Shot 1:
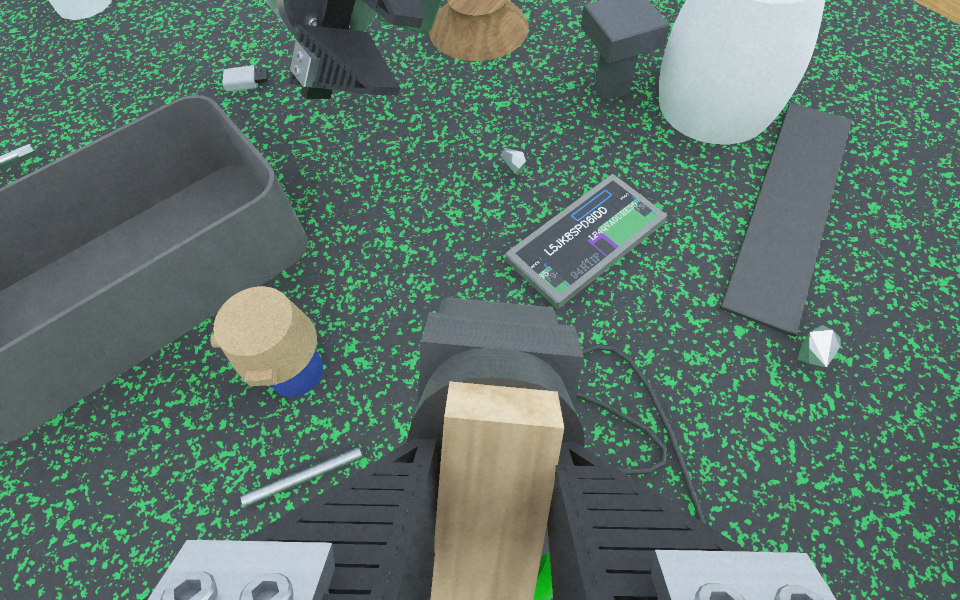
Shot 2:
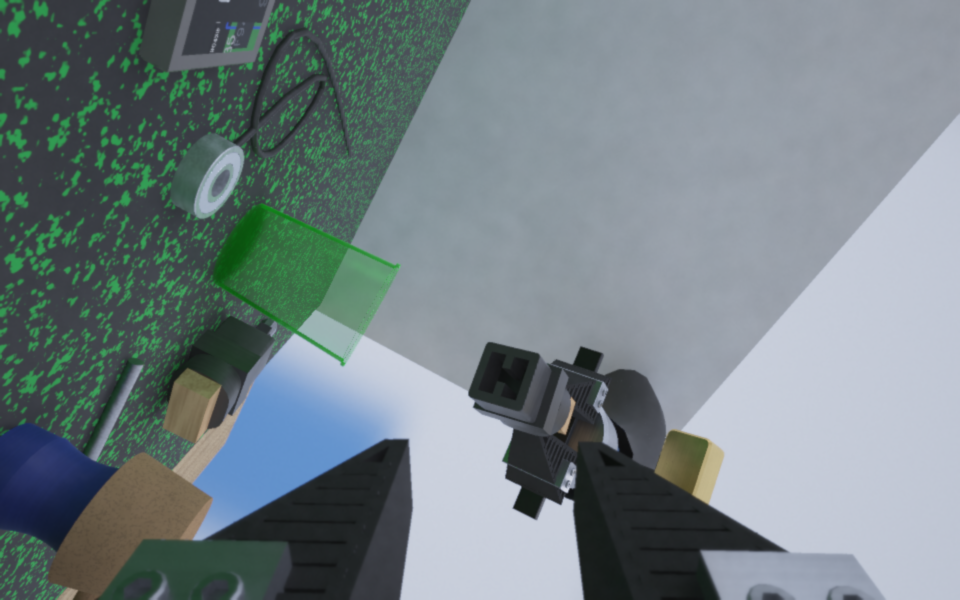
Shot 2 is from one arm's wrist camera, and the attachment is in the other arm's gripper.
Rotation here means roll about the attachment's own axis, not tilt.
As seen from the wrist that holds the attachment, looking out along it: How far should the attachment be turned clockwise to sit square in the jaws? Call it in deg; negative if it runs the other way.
-5
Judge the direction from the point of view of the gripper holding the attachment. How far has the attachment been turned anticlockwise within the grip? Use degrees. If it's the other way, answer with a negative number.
-5
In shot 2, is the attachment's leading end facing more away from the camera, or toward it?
Toward
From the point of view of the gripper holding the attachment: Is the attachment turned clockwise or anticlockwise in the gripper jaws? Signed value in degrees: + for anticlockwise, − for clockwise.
-5
